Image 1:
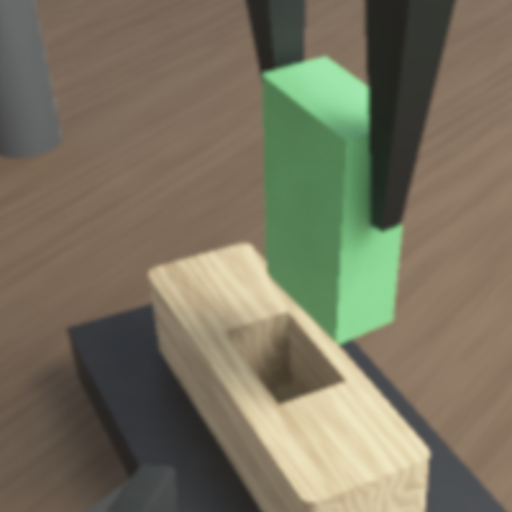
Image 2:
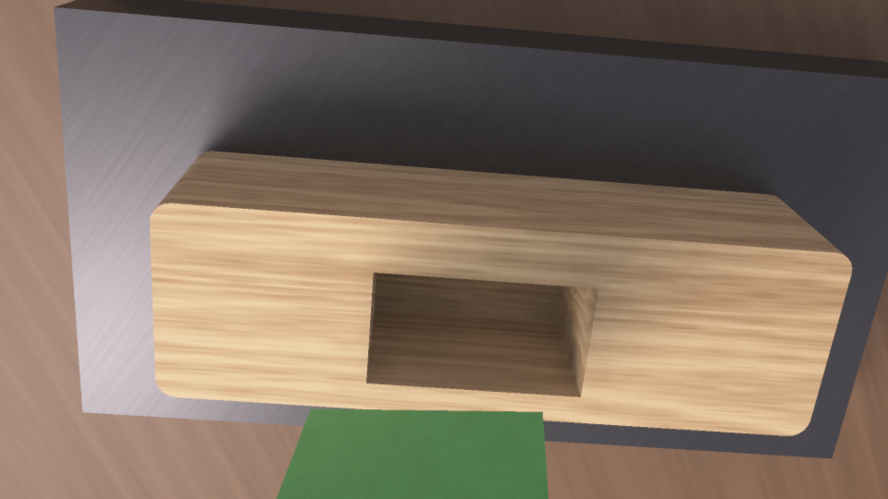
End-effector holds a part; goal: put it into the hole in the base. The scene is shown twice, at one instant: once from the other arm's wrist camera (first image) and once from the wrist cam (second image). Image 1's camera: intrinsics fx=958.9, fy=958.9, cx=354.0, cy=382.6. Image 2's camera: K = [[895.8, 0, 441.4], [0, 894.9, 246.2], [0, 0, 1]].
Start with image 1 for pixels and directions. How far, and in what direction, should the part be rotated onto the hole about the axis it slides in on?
7 degrees clockwise

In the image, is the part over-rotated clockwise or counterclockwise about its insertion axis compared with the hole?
counterclockwise

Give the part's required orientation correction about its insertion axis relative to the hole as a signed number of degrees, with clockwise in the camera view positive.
7°

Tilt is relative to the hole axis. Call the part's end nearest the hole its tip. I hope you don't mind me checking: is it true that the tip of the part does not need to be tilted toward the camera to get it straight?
No

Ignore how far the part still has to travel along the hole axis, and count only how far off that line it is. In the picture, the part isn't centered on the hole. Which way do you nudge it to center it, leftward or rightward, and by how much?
Leftward, 15 mm

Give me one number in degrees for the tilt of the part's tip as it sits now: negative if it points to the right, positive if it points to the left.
+2°

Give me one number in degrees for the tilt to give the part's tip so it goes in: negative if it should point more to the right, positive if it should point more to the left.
-2°

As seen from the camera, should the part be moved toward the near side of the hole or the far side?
far

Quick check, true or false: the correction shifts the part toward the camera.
False
